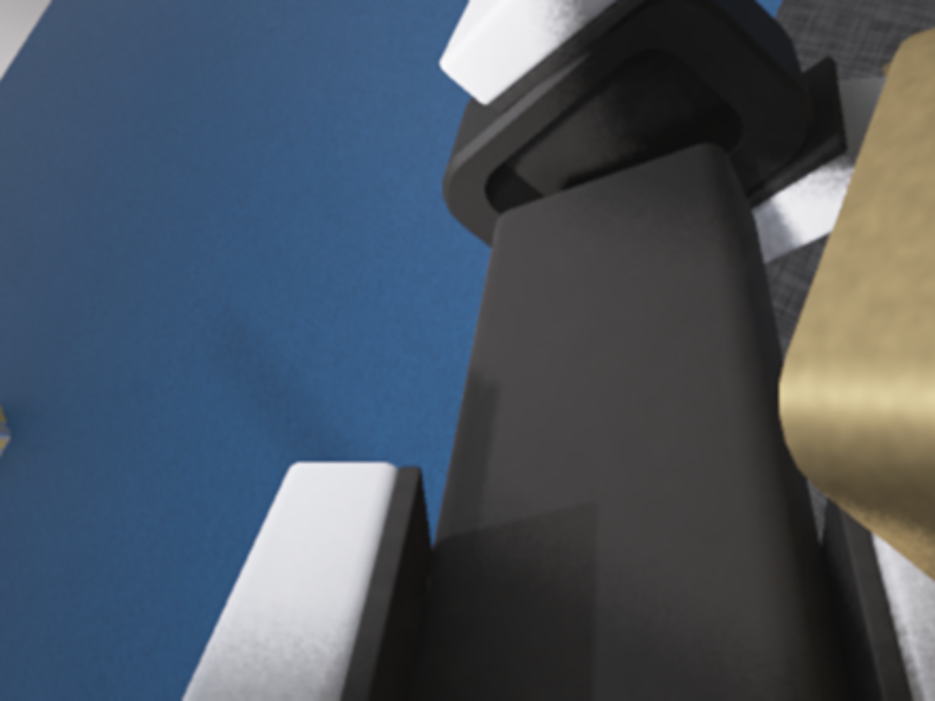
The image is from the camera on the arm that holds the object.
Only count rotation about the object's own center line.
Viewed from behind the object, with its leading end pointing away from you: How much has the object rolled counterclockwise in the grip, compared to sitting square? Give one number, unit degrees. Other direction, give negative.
22
